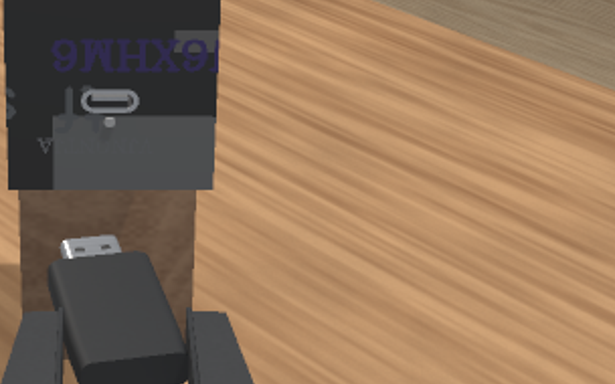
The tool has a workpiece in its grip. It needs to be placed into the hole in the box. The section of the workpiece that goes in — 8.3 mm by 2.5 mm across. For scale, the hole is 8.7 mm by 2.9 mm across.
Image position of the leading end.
(88, 243)

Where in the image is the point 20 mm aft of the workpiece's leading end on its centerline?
(117, 323)

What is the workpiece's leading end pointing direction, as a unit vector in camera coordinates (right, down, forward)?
[-0.19, -0.41, 0.89]

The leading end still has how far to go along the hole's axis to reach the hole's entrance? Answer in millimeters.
58.7 mm

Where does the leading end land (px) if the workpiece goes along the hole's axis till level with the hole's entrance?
(90, 70)

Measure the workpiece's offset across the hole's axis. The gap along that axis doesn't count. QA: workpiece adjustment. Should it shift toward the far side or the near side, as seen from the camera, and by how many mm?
Far side, 6.2 mm

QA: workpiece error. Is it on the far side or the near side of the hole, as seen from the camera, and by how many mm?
Near side, 6.2 mm

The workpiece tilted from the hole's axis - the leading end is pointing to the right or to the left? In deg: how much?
11.1° left

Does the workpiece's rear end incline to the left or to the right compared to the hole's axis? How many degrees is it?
11.1° right

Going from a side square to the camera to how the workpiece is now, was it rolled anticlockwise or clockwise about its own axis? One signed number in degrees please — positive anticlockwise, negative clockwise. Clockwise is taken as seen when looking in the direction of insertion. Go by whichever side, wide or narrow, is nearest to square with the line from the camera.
-16.6

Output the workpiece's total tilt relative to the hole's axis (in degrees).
11.1
